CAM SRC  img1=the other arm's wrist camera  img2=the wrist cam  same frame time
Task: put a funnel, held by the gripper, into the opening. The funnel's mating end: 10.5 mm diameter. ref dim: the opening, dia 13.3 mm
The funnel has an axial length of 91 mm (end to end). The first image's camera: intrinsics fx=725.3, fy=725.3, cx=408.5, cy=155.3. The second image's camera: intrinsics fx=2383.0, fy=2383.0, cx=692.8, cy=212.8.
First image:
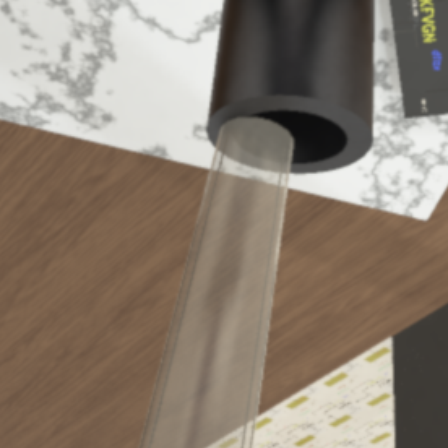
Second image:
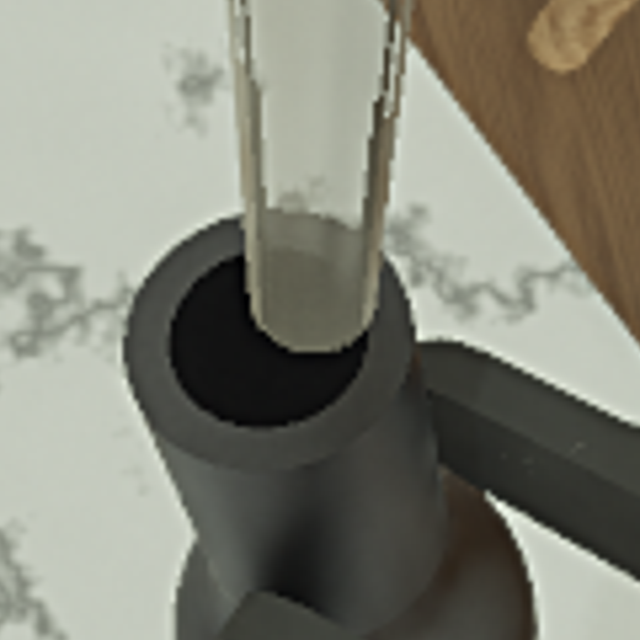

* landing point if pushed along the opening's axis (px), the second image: (314, 299)
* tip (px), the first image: (256, 138)
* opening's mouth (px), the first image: (291, 138)
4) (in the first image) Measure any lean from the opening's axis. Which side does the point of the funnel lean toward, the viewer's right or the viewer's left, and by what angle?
The viewer's right, 4°
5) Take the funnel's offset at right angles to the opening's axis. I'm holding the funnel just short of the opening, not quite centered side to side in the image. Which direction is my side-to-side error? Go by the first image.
Leftward.
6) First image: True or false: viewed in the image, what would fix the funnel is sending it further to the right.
True
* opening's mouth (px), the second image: (269, 336)
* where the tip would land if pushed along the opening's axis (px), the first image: (257, 133)
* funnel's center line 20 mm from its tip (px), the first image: (224, 303)
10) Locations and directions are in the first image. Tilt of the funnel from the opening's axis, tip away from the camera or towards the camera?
away
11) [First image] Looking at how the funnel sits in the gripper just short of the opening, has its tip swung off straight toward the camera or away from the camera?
Its tip has swung 5° away from the camera.
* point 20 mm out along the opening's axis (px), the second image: (225, 194)
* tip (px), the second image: (313, 295)
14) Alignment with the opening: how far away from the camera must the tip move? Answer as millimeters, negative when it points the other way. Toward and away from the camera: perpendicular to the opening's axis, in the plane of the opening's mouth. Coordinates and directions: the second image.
-1.7
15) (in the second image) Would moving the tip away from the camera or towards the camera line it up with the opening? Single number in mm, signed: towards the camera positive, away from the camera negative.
+1.7
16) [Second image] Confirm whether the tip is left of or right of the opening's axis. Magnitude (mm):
3.5 mm right
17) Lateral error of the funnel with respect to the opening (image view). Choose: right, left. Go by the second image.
Right
